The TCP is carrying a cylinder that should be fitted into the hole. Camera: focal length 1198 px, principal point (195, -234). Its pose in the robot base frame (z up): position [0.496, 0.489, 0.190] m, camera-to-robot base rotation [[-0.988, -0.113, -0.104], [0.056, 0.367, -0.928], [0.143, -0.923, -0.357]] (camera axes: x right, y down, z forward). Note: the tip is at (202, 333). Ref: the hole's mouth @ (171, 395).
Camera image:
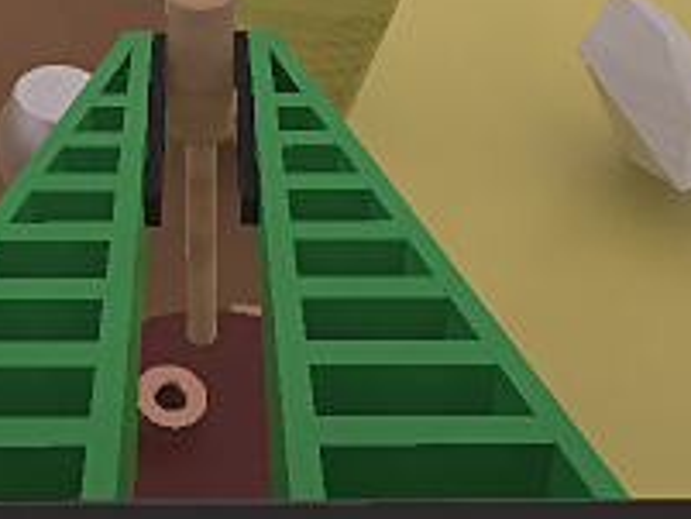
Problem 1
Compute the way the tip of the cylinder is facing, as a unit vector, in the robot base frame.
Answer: [-0.15, 0.01, -0.99]
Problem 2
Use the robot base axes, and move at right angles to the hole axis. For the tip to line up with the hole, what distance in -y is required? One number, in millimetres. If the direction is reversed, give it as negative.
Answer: 1.4
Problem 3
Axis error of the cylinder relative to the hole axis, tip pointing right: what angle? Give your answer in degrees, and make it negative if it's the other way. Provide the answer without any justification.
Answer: 9
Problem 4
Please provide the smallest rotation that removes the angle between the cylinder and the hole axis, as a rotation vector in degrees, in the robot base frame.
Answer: [-1, -9, 0]
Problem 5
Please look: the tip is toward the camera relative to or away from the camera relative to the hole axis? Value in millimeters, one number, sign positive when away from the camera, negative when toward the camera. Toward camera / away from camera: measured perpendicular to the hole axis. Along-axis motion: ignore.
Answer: -0.7
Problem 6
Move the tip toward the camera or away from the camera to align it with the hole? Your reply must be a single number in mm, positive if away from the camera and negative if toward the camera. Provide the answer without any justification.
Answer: 0.7
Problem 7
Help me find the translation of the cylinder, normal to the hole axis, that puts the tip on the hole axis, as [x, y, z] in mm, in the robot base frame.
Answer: [2.9, -1.4, 0.0]
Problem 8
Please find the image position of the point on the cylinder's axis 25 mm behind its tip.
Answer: (201, 209)
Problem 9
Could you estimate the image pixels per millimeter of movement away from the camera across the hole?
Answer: 5.1
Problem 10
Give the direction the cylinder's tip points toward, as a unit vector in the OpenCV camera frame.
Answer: [0.01, 0.93, 0.36]
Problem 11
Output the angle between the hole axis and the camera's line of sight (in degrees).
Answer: 42
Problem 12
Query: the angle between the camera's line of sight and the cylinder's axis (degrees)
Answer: 44
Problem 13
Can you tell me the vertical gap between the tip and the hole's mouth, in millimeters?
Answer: 15.2
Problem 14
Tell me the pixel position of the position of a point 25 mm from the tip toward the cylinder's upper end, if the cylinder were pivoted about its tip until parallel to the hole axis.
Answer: (225, 210)
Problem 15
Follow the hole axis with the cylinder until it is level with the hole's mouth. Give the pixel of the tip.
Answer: (188, 403)
